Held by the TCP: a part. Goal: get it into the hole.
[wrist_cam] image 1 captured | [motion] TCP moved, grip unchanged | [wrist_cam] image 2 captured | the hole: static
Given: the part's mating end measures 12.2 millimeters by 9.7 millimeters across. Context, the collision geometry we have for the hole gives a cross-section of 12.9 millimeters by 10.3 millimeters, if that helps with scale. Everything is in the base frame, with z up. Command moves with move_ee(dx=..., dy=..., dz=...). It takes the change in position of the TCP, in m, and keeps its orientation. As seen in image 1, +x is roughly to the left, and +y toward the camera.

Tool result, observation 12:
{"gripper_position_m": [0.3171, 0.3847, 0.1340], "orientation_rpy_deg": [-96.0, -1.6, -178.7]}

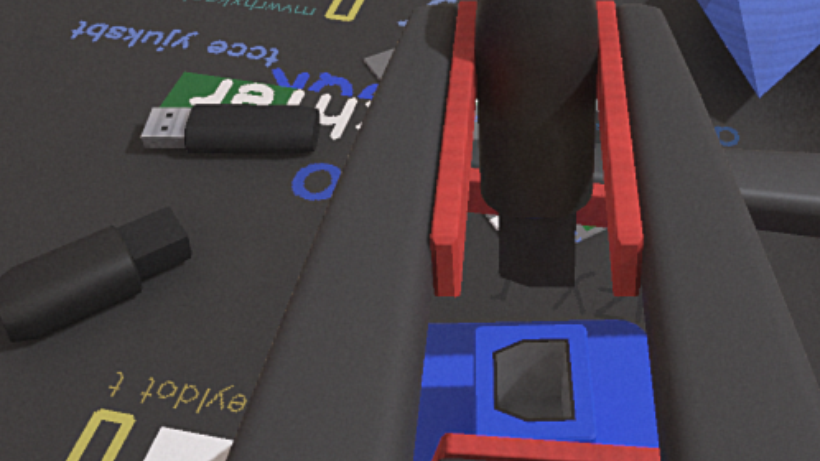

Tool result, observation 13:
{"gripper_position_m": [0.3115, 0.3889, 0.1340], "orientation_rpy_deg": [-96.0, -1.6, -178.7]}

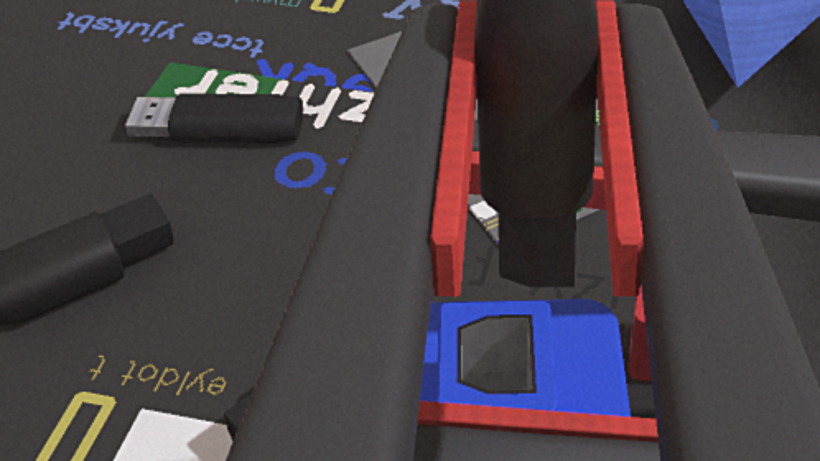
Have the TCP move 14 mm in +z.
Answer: move_ee(dx=0.0000, dy=0.0000, dz=0.0140)
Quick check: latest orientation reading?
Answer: [-96.0, -1.6, -178.7]
